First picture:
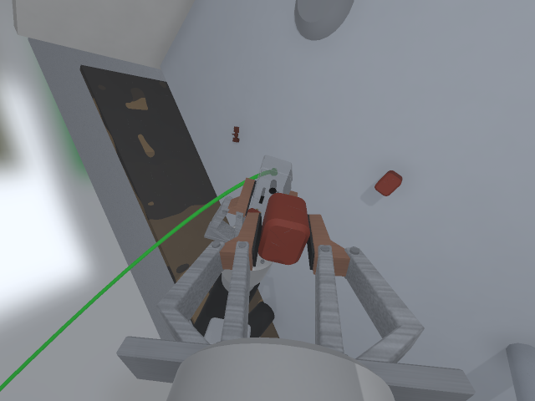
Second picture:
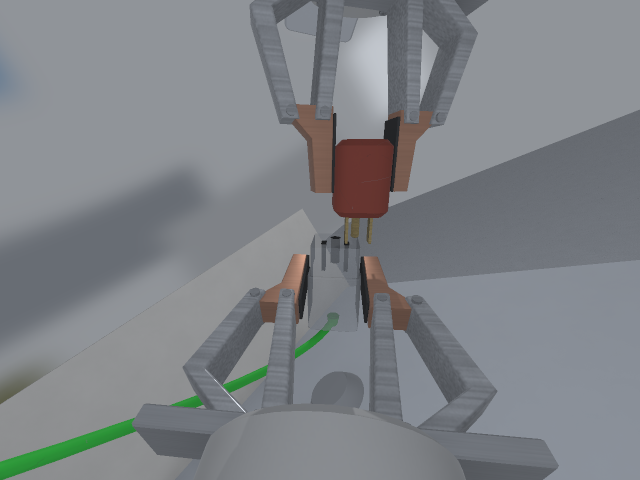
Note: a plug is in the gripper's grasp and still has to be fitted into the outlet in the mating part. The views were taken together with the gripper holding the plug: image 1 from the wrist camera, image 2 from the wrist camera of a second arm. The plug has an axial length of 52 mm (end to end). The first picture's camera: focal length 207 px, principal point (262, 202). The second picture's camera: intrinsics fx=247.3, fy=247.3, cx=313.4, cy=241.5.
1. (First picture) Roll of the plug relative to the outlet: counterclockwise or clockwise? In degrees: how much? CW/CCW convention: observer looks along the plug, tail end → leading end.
4° counterclockwise
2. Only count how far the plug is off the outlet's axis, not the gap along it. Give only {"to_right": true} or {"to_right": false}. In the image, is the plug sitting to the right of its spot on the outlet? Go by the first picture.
{"to_right": true}
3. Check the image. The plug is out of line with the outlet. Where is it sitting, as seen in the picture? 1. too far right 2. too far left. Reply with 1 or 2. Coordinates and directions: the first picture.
1
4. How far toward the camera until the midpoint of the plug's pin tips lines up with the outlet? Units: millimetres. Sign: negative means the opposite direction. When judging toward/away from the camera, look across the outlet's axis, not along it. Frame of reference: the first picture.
3
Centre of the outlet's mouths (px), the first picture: (270, 196)
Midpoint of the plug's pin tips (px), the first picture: (283, 202)
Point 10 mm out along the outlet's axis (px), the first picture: (269, 203)
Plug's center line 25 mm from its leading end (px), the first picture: (283, 220)
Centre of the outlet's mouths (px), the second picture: (335, 240)
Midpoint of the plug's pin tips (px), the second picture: (355, 239)
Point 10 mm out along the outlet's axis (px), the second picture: (336, 223)
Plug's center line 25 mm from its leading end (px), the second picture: (358, 195)
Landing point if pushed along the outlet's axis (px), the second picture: (355, 241)
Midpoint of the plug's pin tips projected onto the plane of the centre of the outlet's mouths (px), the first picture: (283, 201)
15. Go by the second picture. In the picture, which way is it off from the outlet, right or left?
right
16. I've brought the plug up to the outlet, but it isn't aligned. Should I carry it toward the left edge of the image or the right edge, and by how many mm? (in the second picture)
The left edge, 12 mm
